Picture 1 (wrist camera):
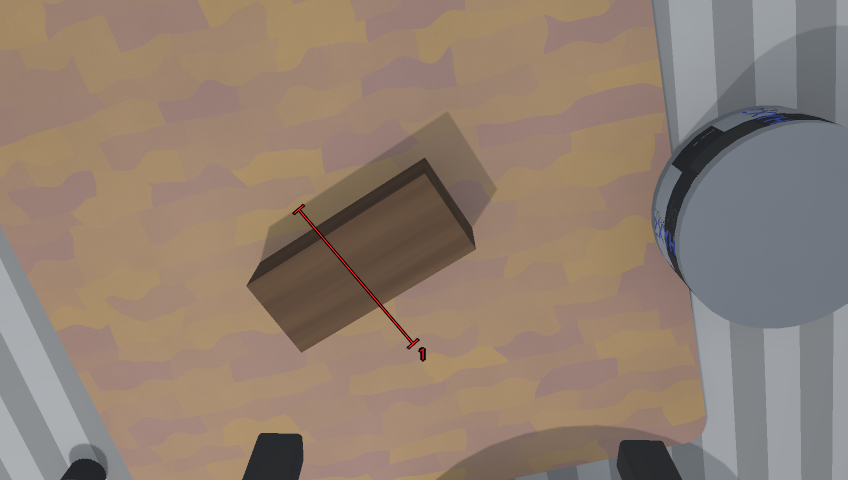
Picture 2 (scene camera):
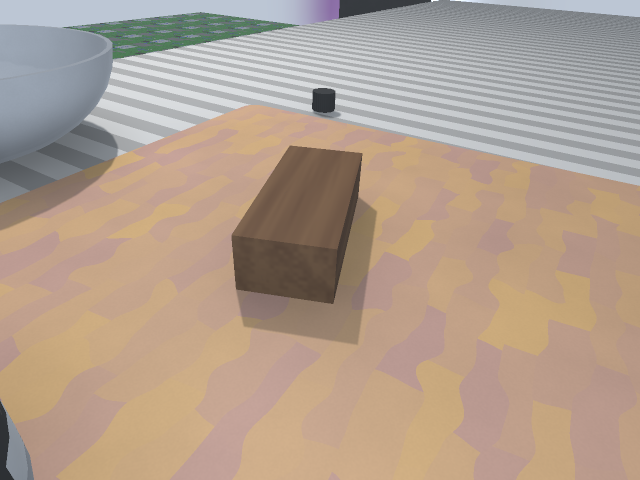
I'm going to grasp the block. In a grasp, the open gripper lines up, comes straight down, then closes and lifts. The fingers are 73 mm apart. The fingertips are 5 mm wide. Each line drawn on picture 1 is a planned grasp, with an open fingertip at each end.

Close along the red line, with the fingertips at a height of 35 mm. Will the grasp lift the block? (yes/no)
no
